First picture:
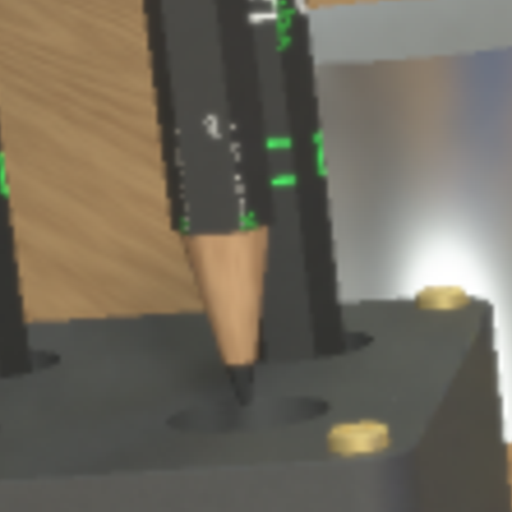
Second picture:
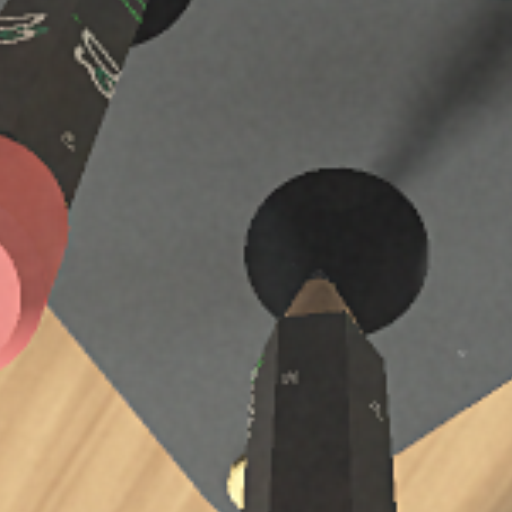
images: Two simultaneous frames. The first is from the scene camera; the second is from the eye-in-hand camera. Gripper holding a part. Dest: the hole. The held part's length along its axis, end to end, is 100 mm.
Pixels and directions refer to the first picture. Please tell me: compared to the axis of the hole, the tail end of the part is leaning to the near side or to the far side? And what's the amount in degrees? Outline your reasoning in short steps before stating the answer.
If it were straight, the part would be seen about 79° from end-on
It's seen about 79° from end-on
Its tail end leans 79 - 79 = 0°
Answer: 0°
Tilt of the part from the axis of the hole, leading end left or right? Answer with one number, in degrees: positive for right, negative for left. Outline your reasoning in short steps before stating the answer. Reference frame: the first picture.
Leading end at (244, 404)
30 mm back along its center line: (208, 99)
If it were straight, that would be at (208, 99)
The difference has a component of 0.0 px left
At about 10.48 px/mm, that's 0.0 / 10.48 = 0.0 mm
Its tail end leans asin(0.0 / 30) = 0° that way
Answer: 0
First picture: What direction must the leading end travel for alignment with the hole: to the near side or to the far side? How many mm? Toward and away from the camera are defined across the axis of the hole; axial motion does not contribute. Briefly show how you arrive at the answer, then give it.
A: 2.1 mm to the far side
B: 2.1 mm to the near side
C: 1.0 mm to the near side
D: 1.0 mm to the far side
The first picture: leading end at (244, 404), hole at (248, 414)
The second picture: leading end at (318, 274), hole at (336, 254)
Let g be the gap along the axis, d the offset away from the first picture's camera, and s the offset to the right in the first picture
s ≈ -0.3 mm
In the first picture it looks 1.0 mm out along the axis: 0.98 g + 0.2 d = 1.0
In the second picture it looks 1.7 mm out along the axis: 0.39 g - 0.65 d + 0.65 s = 1.7
Solving: g = 1.4 mm, d = -2.1 mm
Answer: A
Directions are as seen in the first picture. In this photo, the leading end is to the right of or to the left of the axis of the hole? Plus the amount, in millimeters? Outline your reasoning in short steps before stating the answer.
Leading end at (244, 404), hole at (248, 414)
Gap along the axis ≈ 1.4 mm
Pushed straight in, it lands at (246, 418)
Its miss has a component of 2.8 px left
Scale that way ≈ 10.24 px/mm
Offset = 2.8 / 10.24 = 0.3 mm
Answer: 0.3 mm left
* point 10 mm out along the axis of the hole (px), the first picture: (236, 314)
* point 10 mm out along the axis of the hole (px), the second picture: (338, 302)
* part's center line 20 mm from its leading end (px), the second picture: (318, 380)
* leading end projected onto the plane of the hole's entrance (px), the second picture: (318, 268)
